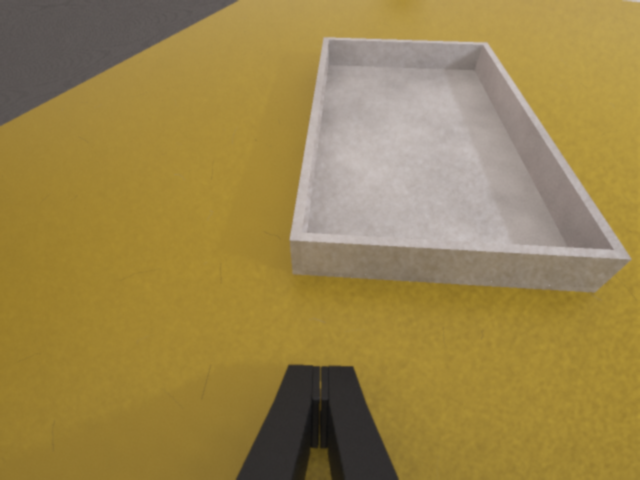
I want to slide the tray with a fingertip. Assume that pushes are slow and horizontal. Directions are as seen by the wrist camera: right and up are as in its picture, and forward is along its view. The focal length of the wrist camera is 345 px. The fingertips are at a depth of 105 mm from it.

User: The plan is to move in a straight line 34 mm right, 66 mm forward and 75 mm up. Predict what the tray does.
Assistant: It slides along with almost no turn.
